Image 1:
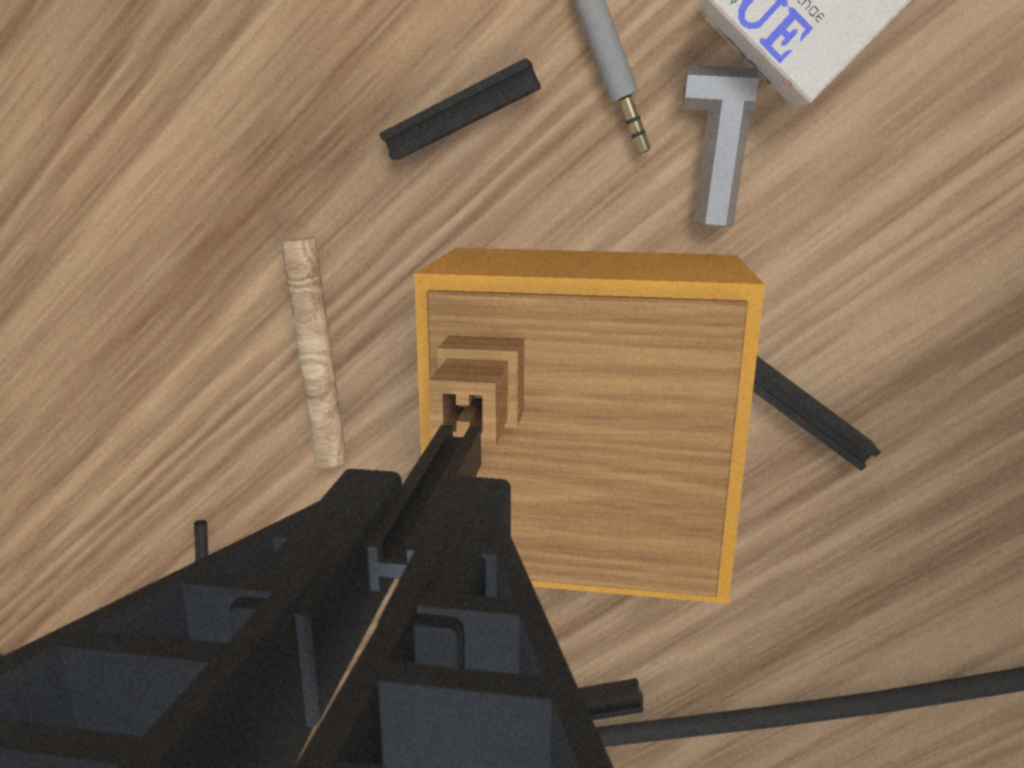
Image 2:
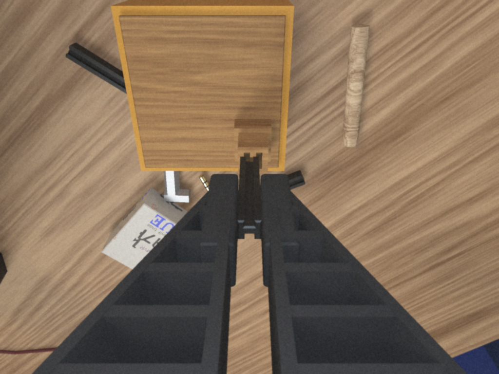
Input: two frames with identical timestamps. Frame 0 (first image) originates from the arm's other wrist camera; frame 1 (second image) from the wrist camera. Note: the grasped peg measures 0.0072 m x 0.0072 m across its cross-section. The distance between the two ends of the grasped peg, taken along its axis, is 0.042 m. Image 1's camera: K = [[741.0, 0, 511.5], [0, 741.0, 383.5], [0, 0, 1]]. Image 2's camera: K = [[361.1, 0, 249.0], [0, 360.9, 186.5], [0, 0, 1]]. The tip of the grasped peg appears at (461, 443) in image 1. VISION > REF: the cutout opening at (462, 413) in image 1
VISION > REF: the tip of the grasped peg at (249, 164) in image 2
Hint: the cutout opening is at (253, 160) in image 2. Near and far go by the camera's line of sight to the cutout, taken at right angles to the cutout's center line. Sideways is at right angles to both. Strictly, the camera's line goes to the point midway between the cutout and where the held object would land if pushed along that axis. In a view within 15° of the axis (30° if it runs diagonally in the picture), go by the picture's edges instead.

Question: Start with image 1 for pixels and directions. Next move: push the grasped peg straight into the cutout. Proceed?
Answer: Not yet. Shift the grasped peg 2.6 mm left and 1.7 mm toward the camera. Then slide it straight in.

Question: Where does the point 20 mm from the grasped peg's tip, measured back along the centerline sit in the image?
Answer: (434, 493)

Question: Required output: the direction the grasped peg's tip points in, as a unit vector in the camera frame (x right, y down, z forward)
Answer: [0.15, -0.31, 0.94]

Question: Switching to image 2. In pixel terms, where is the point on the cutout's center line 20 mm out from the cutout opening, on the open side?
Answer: (253, 186)

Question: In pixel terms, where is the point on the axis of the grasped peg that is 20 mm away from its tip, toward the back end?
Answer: (249, 191)

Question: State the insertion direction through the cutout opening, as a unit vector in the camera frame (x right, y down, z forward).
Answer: [0.00, -0.53, 0.85]

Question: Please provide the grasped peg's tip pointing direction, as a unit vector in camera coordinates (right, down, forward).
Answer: [0.00, -0.53, 0.85]

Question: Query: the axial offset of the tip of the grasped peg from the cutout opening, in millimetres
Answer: 7.8

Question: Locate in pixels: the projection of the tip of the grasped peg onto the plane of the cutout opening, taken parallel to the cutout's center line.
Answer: (249, 155)

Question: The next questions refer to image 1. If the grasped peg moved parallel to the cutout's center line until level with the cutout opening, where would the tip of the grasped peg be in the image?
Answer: (470, 427)

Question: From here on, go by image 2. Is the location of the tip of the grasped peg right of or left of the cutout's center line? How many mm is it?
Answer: 1.5 mm left
